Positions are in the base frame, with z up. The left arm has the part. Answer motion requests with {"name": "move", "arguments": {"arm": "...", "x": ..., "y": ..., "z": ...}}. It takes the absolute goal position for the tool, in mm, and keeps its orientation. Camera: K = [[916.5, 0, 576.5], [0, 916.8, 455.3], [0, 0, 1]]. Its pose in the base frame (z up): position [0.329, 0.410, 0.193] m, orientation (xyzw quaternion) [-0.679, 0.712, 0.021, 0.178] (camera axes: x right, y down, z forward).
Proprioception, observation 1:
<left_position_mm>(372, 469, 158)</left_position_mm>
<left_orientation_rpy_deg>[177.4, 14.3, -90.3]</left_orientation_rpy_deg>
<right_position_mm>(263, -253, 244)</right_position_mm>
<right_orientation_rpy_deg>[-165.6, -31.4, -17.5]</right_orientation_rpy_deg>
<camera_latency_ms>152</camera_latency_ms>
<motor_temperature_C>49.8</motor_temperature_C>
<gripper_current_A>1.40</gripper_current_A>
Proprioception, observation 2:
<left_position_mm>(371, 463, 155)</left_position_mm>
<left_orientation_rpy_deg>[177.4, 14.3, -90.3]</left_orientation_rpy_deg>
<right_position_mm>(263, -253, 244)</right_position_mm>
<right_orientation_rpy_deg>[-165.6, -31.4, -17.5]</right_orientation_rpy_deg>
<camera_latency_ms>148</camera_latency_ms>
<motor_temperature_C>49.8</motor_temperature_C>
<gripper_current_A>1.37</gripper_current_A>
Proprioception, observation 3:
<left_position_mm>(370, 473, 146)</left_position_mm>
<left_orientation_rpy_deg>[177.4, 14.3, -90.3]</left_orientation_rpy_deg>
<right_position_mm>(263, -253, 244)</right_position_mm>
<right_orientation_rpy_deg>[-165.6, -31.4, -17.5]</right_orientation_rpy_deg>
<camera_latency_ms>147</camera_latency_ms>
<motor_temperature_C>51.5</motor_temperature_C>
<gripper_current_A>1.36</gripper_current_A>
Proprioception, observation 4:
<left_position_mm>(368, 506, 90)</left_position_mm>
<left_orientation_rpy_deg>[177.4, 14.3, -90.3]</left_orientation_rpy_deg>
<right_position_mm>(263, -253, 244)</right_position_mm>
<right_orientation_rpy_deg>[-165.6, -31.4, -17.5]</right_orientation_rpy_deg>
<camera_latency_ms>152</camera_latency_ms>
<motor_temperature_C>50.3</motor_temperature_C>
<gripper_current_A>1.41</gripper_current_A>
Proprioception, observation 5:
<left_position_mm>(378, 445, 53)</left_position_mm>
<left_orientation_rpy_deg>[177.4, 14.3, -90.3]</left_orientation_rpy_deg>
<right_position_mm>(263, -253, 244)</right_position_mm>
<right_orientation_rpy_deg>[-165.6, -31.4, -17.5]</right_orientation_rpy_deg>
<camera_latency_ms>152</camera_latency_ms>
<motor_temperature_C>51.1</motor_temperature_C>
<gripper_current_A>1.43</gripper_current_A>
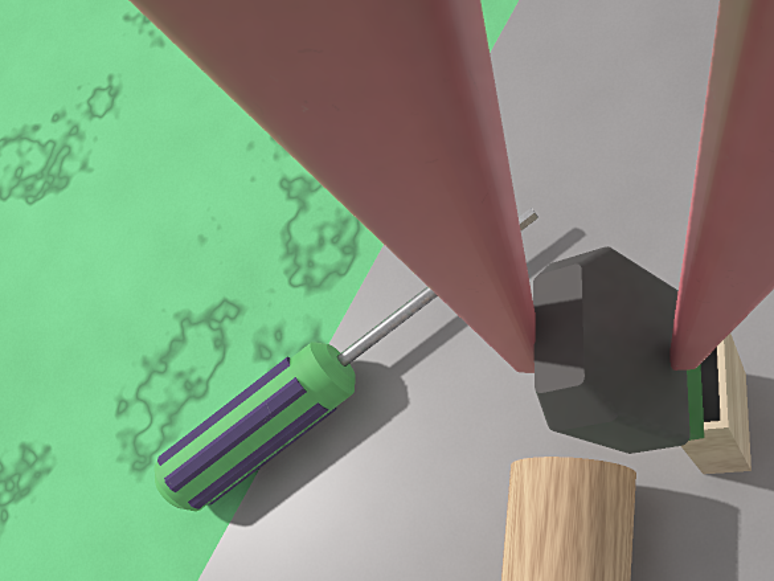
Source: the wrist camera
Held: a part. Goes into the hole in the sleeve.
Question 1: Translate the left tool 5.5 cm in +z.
{"name": "move", "arguments": {"arm": "left", "x": 378, "y": 445, "z": 108}}
